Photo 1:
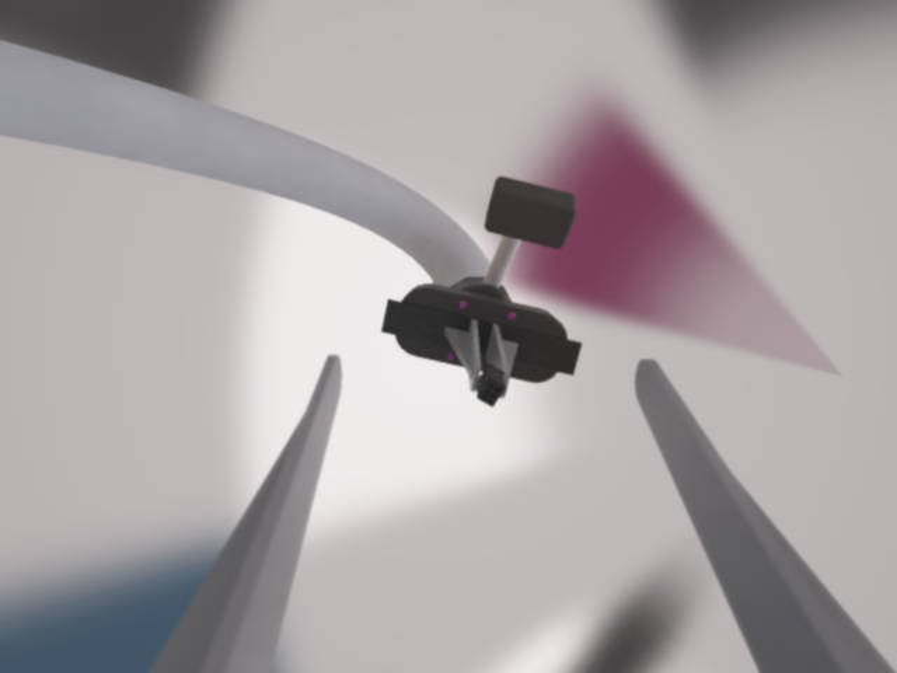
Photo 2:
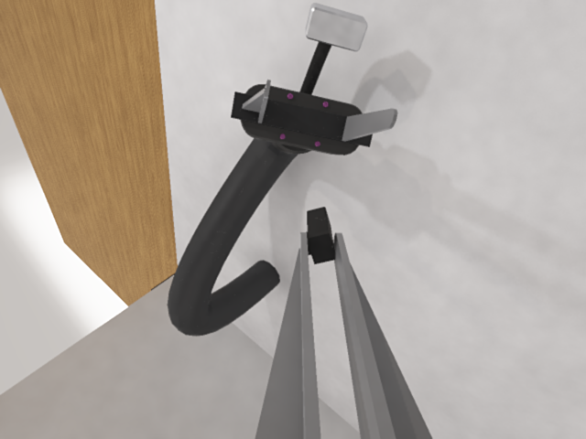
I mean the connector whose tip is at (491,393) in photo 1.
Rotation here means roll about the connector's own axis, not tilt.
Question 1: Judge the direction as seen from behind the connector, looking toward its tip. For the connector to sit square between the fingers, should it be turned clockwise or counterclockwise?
Clockwise
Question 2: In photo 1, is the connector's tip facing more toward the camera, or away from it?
Toward
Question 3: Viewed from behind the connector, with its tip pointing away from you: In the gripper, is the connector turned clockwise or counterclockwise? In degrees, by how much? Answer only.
18 degrees counterclockwise
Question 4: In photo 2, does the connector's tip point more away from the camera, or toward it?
Away
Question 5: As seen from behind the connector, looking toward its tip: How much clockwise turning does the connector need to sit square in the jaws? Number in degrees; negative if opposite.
18
